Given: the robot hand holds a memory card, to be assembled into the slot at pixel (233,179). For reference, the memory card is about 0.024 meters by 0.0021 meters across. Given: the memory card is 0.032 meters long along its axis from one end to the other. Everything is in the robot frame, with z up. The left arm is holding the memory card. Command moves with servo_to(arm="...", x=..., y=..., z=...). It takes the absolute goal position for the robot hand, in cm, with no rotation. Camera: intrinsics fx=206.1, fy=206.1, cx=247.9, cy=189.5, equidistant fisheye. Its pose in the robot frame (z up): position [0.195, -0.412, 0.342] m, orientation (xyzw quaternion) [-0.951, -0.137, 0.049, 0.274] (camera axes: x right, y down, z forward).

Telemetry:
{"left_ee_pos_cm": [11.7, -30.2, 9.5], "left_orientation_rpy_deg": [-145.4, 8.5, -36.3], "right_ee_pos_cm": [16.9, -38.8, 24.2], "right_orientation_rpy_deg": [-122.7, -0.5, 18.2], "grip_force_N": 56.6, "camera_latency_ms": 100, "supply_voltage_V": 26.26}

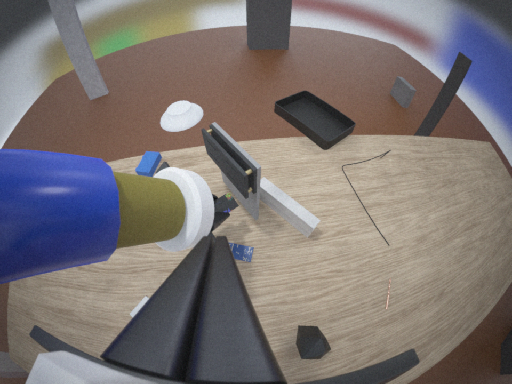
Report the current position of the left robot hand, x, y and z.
[11.7, -30.2, 9.5]
